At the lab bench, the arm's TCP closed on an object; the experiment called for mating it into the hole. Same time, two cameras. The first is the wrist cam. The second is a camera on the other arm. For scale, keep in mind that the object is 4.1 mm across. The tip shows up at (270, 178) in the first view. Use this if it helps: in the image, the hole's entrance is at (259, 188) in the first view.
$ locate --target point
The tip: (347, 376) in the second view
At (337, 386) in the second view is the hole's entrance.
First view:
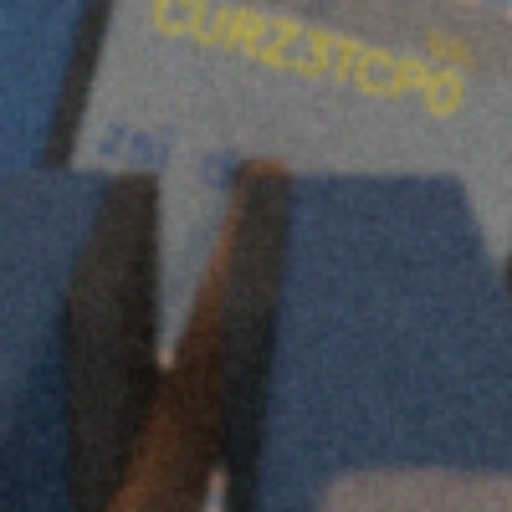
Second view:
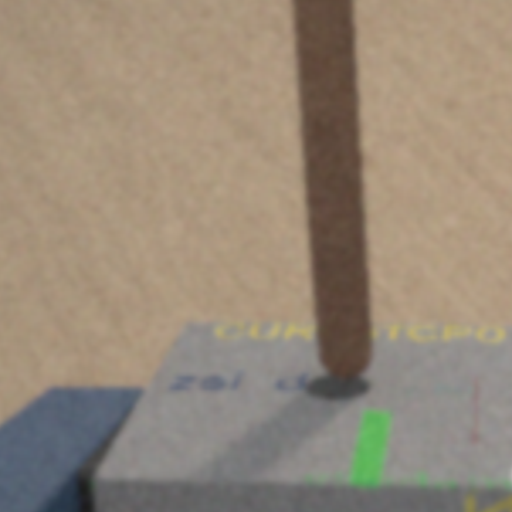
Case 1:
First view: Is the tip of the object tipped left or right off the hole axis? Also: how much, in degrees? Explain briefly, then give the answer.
Tip at (270, 178)
50 mm back along its center line: (191, 412)
If it were straight, that would be at (231, 443)
The difference has a component of 44.0 px left
At about 19.84 px/mm, that's 44.0 / 19.84 = 2.2 mm
Its back end leans asin(2.2 / 50) = 3° that way, so its tip points right
=> right, 3°
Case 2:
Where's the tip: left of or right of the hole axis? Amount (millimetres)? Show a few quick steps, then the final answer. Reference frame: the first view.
Tip at (270, 178), hole at (259, 188)
Gap along the axis ≈ 0.4 mm
Pushed straight in, it lands at (270, 177)
Its miss has a component of 9.6 px right
Scale that way ≈ 13.24 px/mm
Offset = 9.6 / 13.24 = 0.7 mm
=> right, 0.7 mm
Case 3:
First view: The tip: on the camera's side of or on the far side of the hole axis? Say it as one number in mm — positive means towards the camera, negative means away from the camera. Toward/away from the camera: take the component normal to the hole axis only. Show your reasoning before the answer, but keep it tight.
The first view: tip at (270, 178), hole at (259, 188)
The second view: tip at (347, 376), hole at (337, 386)
Let g be the gap along the axis, d the offset away from the first view's camera, and s the offset to the right in the first view
s ≈ 0.7 mm
In the first view it looks -0.9 mm out along the axis: 0.28 g + 0.96 d - 0.01 s = -0.9
In the second view it looks 0.7 mm out along the axis: 0.92 g - 0.4 d + 0.01 s = 0.7
Solving: g = 0.3 mm, d = -1.0 mm
=> 1.0
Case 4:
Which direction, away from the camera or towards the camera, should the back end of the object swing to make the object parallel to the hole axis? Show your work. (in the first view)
If it were straight, the object would be seen about 16° from end-on
It's seen about 14° from end-on
Its back end leans 16 - 14 = 2° towards the camera, so its tip points away from the camera
=> away
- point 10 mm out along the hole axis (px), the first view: (252, 226)
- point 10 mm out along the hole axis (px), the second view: (334, 254)
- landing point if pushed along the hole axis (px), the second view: (347, 381)
